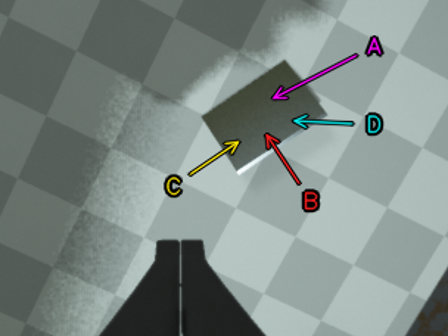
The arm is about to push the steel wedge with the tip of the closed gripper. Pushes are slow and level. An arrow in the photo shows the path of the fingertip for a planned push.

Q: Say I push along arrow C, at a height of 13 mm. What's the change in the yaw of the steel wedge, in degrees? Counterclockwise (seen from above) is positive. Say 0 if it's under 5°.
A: 0
